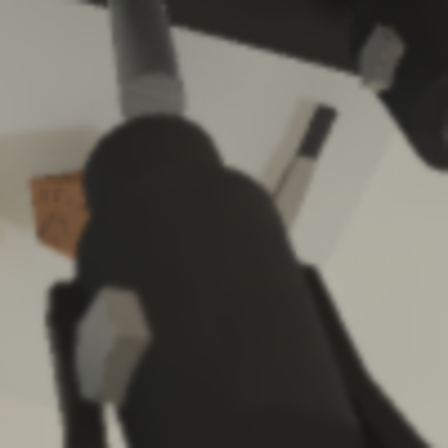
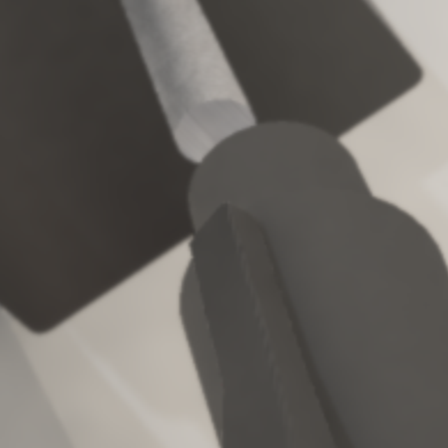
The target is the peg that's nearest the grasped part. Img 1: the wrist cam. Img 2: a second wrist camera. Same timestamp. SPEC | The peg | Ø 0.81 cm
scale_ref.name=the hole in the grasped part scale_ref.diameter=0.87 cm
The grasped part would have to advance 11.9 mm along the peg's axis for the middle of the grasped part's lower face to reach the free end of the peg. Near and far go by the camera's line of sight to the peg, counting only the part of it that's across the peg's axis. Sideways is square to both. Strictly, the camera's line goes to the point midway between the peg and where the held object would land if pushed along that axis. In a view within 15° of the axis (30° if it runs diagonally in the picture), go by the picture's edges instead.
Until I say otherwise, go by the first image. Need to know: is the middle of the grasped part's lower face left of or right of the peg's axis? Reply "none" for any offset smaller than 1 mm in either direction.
Left
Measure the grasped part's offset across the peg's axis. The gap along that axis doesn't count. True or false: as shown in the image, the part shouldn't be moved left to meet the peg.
True
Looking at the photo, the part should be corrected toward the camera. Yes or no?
Yes
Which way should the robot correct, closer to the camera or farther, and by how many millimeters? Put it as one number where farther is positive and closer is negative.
-2.2 mm
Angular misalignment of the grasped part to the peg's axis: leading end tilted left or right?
Left
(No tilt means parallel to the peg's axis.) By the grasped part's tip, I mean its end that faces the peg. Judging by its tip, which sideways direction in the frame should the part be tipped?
Right
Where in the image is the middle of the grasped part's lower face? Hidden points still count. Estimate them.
(150, 174)
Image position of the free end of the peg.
(153, 103)
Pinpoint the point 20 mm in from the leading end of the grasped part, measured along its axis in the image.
(189, 283)
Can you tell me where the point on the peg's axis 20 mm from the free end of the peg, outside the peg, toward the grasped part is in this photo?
(167, 194)
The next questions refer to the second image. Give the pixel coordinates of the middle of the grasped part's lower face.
(274, 193)
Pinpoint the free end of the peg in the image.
(215, 131)
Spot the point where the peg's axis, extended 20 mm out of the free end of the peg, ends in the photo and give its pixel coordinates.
(274, 265)
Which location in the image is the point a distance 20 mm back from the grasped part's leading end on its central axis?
(326, 337)
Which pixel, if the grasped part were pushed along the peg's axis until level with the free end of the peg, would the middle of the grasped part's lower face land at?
(239, 118)
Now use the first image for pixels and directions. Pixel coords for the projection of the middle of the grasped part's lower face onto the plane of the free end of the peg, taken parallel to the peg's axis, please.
(143, 121)
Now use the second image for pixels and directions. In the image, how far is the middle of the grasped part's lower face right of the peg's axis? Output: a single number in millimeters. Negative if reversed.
2.7
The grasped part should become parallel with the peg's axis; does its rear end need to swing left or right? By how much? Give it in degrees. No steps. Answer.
Right, 3°
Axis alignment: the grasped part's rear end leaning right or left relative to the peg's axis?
Left
